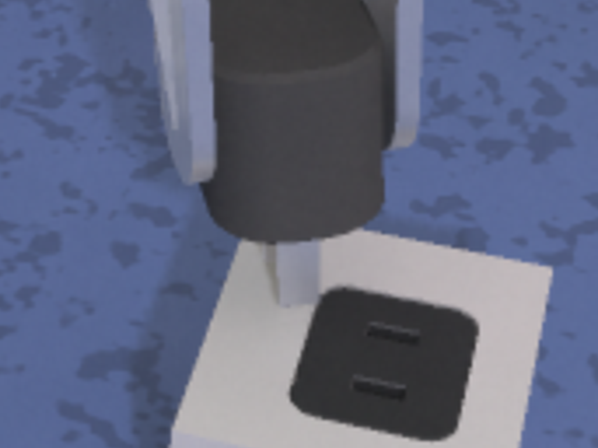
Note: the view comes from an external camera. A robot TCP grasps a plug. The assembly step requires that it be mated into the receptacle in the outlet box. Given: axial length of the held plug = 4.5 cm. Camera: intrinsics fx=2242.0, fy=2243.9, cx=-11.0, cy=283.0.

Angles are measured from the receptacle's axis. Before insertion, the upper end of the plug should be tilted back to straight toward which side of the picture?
Right

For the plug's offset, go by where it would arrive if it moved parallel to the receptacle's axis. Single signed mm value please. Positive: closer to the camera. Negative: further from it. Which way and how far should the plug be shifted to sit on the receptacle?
13.4

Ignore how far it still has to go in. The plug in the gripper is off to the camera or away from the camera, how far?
Away from the camera, 13.4 mm.

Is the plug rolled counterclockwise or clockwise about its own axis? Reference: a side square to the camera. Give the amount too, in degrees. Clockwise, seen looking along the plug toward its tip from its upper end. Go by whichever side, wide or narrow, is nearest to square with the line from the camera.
10 degrees counterclockwise

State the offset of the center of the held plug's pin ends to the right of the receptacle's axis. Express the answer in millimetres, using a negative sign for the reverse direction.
-15.8

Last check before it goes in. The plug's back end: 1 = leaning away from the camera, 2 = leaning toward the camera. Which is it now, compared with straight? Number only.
1

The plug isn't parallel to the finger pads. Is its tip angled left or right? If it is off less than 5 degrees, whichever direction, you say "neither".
neither

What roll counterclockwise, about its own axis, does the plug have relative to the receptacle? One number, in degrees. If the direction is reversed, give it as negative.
23

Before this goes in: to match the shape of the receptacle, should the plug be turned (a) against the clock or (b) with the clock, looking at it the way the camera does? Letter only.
b
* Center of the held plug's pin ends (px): (291, 281)
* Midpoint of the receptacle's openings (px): (385, 360)
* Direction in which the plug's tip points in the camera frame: [0.10, 0.83, 0.55]
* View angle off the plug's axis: 56 degrees
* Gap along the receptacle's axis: 1.3 mm
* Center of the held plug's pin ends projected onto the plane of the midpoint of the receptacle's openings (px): (290, 288)
